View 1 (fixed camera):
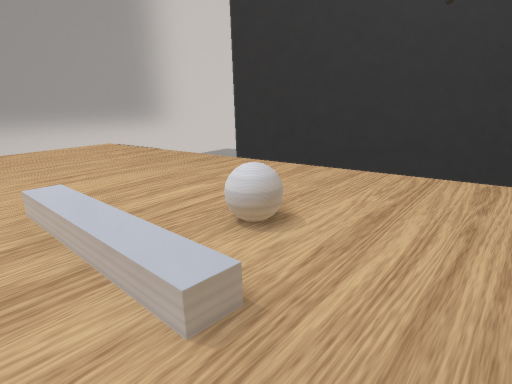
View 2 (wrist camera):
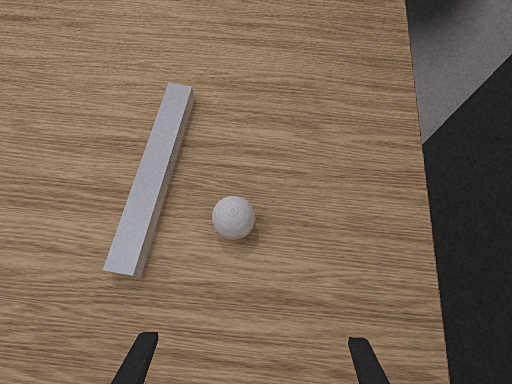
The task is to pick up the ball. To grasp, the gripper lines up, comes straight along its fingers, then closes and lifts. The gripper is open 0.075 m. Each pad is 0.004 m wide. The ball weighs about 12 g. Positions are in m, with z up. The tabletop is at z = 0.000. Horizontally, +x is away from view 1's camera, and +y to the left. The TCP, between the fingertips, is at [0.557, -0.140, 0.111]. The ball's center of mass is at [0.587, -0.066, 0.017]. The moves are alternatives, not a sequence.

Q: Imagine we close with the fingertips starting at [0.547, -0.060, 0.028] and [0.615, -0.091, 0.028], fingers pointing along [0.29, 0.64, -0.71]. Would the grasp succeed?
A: No

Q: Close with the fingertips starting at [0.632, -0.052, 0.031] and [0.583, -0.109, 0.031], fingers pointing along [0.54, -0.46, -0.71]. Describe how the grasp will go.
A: The fingers miss it, and close on air.

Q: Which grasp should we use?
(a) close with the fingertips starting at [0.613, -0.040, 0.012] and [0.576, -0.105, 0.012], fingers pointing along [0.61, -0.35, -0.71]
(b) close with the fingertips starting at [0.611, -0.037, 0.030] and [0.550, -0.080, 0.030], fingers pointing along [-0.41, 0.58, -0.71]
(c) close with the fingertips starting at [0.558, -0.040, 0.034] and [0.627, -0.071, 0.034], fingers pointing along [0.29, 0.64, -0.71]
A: (a)

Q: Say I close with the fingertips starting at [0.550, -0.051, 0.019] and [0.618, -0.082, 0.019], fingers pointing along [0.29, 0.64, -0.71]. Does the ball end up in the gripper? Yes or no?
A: Yes

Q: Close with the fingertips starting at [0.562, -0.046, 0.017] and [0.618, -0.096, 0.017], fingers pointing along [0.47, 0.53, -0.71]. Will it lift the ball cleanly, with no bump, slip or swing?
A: Yes.

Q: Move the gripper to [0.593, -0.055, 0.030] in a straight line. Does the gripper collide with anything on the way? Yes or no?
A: No

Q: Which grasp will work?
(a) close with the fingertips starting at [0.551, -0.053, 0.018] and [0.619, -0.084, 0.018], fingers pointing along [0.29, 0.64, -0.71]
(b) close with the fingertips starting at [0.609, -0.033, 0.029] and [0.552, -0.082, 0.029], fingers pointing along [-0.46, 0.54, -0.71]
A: (a)
